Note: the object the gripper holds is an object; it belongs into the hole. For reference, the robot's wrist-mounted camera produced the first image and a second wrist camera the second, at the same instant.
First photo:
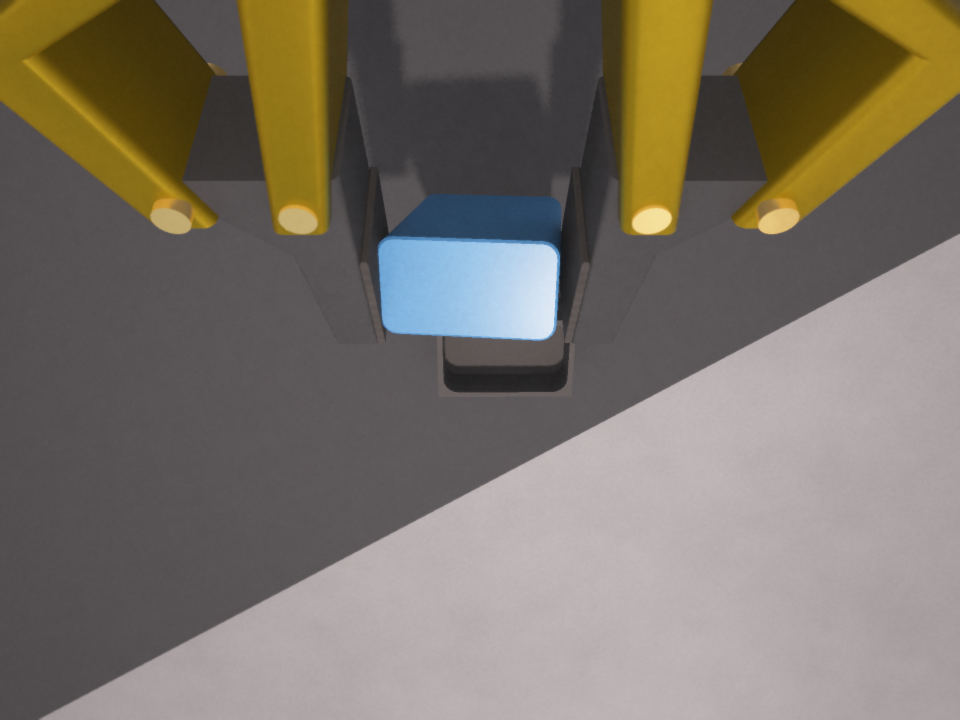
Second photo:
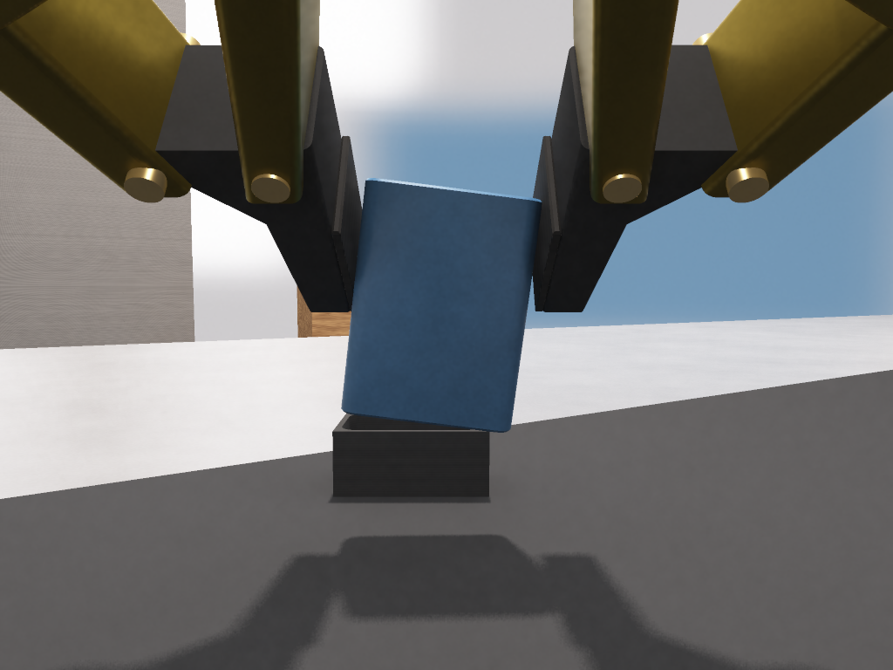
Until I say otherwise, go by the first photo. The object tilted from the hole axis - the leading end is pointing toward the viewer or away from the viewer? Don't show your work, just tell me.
away

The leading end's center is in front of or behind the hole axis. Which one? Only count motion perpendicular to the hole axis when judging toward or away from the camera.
in front

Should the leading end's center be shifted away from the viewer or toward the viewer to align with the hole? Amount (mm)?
away, 32.6 mm

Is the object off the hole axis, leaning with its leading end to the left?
no

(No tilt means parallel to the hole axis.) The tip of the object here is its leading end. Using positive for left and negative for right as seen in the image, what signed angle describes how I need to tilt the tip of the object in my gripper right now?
7°

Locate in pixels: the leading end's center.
(491, 234)

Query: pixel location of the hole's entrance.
(505, 359)

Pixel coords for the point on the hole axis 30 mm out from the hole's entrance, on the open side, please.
(512, 429)

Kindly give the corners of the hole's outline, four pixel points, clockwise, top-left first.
(441, 325), (571, 325), (566, 392), (443, 392)

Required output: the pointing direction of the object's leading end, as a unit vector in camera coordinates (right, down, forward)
[0.12, -0.41, 0.90]

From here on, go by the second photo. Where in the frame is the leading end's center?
(426, 412)

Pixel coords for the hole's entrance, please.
(413, 421)

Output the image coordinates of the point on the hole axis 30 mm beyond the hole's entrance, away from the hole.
(412, 283)

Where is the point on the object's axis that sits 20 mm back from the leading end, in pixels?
(441, 295)

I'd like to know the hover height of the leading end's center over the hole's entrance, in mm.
8.1 mm

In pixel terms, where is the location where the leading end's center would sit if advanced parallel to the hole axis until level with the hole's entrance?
(427, 459)

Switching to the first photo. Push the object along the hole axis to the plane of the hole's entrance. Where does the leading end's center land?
(490, 223)

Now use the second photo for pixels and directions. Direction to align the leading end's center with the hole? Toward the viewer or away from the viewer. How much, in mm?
away, 32.5 mm

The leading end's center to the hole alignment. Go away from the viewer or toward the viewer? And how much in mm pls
away, 32.5 mm

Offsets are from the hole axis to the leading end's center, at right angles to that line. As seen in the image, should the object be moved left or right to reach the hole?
Left
